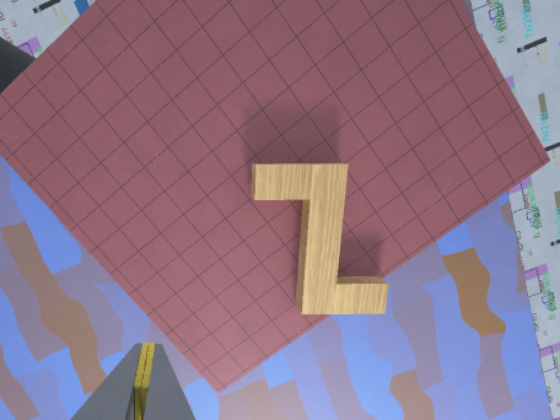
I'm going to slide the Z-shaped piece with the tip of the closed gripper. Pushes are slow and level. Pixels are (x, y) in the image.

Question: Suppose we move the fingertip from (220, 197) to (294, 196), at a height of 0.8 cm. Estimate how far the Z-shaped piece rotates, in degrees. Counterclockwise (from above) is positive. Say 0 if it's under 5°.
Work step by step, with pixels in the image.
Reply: In the image, it goes mostly right.
The center of mass is at (319, 240).
The push's line passes above the center of mass.
Pushing right, above the center of mass, turns it clockwise.
Answer: -17
